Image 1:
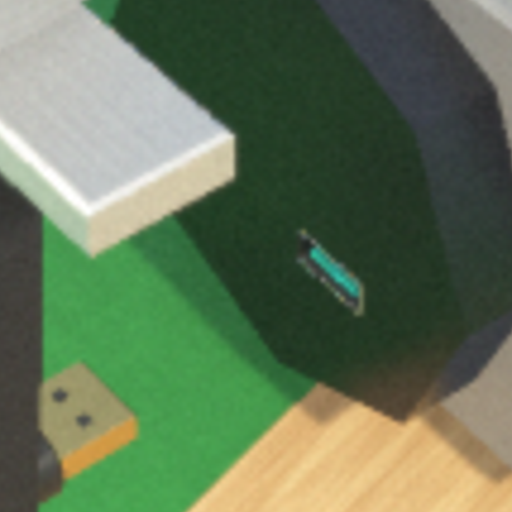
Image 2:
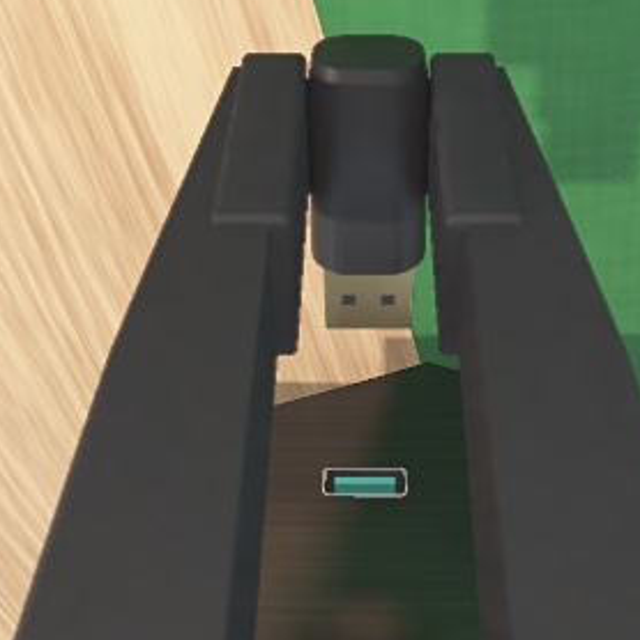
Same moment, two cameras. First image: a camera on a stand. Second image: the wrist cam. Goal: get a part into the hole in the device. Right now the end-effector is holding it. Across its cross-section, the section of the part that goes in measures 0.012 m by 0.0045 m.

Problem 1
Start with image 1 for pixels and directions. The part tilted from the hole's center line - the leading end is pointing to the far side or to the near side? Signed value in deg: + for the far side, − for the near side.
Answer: 0
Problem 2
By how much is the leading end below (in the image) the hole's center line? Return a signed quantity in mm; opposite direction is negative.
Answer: +0.1
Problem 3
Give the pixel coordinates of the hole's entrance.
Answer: [329, 271]
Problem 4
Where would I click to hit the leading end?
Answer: [109, 398]
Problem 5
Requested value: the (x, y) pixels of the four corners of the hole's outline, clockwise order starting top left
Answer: [299, 230], [360, 285], [359, 312], [299, 258]
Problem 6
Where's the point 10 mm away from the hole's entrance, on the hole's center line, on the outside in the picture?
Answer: [270, 305]
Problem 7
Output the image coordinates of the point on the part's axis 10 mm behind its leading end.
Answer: [45, 435]
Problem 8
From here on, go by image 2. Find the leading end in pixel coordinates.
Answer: [368, 319]
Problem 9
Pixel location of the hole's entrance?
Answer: [364, 481]
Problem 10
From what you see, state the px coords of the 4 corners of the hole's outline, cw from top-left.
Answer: [325, 469], [404, 469], [405, 494], [324, 494]
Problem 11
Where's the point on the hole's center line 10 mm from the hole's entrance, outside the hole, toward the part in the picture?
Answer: [365, 442]
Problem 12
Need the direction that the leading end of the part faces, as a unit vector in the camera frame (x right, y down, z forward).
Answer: [0.00, 0.86, 0.52]
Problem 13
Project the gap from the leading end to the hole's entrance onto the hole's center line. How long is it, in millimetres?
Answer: 36.1 mm
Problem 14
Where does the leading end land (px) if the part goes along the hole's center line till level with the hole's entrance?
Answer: [365, 480]
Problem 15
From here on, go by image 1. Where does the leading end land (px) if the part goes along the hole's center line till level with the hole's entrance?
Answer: [328, 272]
